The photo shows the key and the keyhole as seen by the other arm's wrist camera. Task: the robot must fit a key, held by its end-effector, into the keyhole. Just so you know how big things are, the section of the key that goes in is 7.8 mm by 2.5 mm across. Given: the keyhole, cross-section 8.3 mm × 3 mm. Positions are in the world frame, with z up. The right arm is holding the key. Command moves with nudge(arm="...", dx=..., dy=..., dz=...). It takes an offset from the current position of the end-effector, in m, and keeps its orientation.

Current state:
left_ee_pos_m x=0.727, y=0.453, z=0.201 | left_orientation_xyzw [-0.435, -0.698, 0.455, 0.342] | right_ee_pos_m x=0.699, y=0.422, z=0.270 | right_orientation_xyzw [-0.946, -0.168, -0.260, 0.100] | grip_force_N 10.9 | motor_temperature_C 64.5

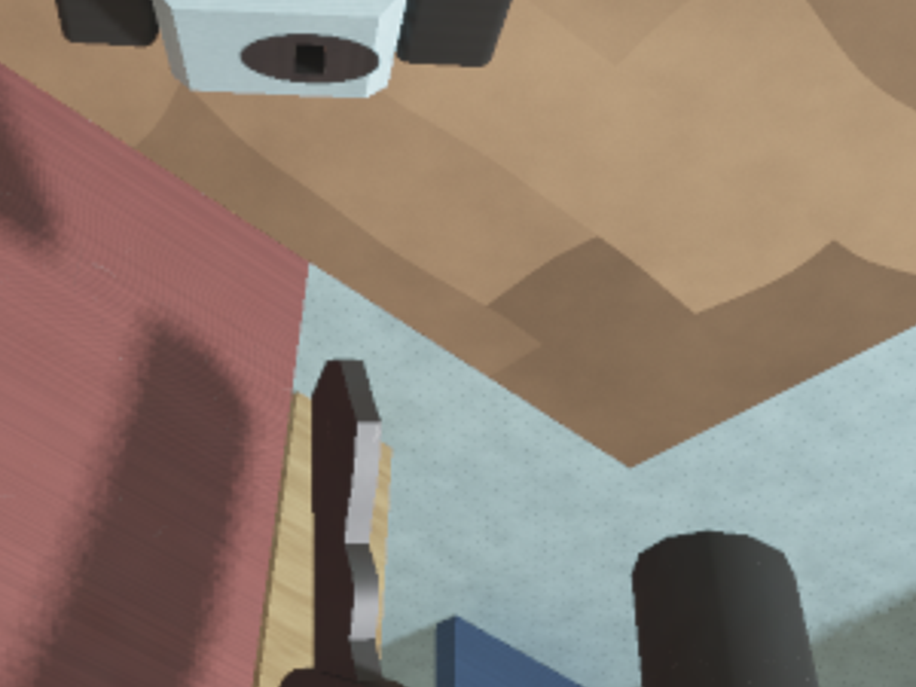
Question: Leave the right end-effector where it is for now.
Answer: nudge(arm="right", dx=0.000, dy=0.000, dz=0.000)
